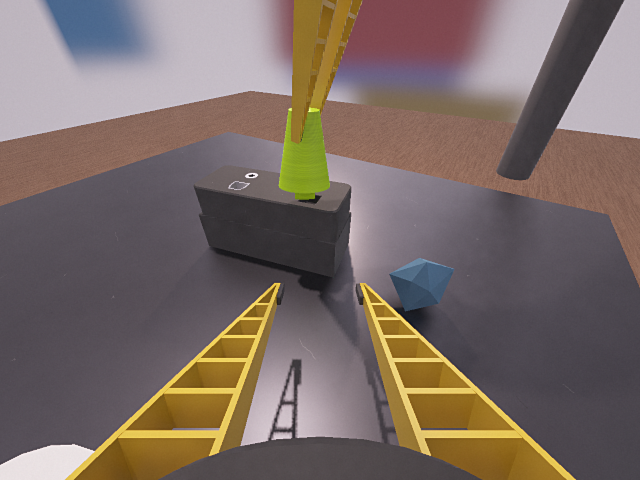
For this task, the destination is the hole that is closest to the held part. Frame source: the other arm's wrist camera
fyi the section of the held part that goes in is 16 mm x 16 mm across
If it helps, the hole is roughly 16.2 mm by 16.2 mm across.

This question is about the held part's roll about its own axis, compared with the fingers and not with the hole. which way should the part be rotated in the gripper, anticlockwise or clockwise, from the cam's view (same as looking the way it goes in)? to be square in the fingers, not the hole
clockwise

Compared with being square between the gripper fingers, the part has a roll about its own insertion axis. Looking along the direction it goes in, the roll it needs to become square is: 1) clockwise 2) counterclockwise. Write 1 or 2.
1

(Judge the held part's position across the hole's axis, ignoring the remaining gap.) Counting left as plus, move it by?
-4.6 mm

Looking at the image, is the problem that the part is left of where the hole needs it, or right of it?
It's left of it.

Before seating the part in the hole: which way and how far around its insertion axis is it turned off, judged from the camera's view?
counterclockwise 24°

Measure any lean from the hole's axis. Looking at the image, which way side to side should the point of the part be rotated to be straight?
Right

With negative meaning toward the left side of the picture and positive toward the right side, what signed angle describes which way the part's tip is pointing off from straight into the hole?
-2°

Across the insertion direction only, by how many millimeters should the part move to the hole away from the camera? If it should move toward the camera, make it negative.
+11.3 mm
